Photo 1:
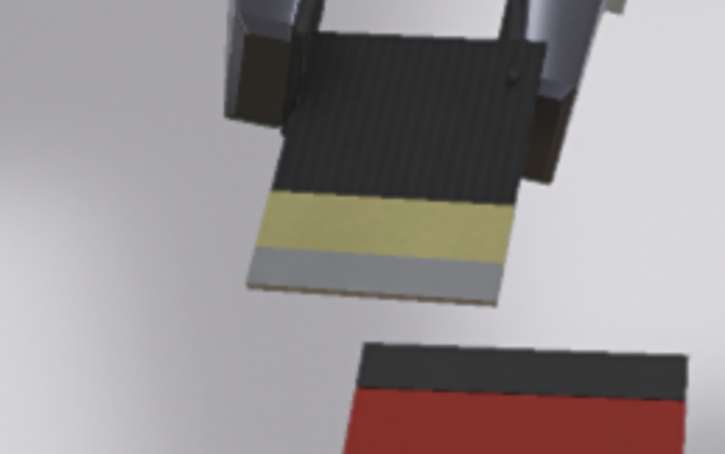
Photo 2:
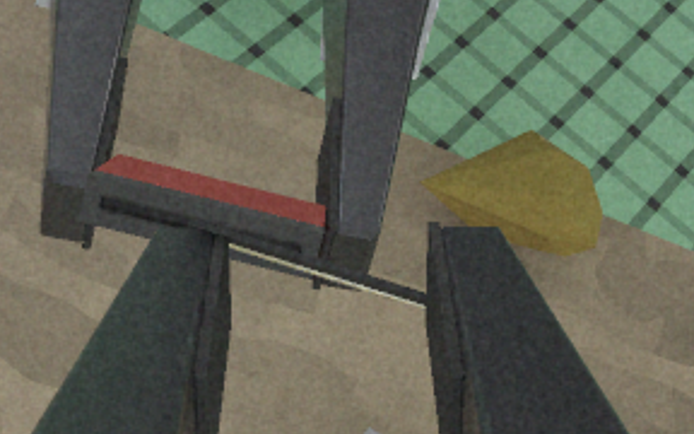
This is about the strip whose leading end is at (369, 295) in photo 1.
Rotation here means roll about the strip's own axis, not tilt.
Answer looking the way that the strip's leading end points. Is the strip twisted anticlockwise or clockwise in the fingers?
Clockwise

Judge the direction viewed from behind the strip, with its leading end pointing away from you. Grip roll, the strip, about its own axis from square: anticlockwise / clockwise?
Clockwise

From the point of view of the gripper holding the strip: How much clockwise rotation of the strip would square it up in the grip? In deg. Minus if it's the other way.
-18
